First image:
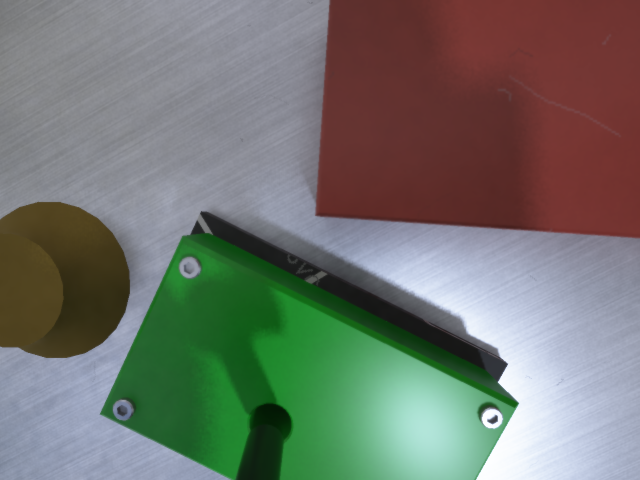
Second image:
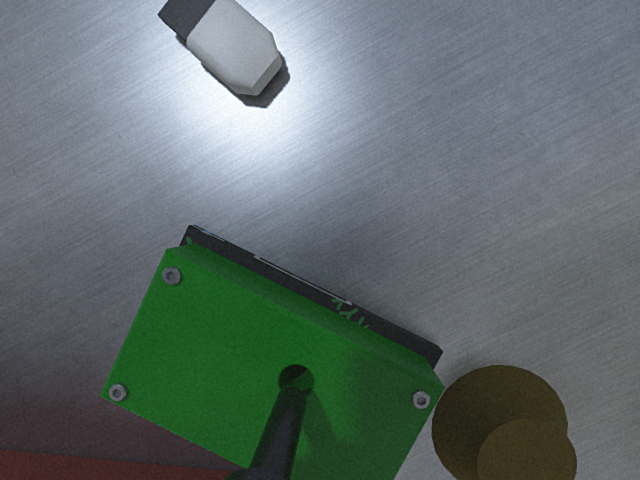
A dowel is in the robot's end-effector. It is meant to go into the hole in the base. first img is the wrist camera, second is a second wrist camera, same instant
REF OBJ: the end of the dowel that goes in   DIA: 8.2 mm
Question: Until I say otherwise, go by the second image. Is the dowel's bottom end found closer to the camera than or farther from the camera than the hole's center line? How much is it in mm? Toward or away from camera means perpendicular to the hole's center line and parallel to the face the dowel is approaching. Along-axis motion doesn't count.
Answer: 0.7 mm farther
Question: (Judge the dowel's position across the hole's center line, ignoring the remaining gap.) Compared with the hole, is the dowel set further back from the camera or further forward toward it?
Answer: Further back
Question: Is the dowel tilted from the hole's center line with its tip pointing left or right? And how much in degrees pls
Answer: 3 degrees right
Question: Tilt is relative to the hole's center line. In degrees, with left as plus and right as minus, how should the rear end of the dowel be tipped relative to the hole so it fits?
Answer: -3°
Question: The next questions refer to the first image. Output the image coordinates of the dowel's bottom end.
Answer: x=265, y=442
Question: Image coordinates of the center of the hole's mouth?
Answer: x=270, y=425
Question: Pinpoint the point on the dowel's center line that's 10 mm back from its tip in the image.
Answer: x=259, y=471
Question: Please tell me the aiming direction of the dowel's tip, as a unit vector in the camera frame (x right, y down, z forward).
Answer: [-0.02, -0.06, 1.00]
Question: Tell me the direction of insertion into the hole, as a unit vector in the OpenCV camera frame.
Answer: [0.04, -0.07, 1.00]
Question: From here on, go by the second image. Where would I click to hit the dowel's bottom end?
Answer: x=291, y=401
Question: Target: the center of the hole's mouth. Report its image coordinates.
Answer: x=296, y=382
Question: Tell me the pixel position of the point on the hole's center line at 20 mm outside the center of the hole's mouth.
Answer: x=286, y=428
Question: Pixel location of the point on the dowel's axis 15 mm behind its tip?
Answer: x=279, y=442
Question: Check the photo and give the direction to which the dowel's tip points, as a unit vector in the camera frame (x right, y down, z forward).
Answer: [0.10, -0.08, 0.99]
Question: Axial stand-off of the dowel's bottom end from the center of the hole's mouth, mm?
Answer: 8.5 mm
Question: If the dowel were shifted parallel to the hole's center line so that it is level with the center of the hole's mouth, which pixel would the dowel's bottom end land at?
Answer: x=295, y=385
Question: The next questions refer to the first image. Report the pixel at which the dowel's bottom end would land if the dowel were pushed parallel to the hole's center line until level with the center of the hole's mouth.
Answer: x=271, y=422
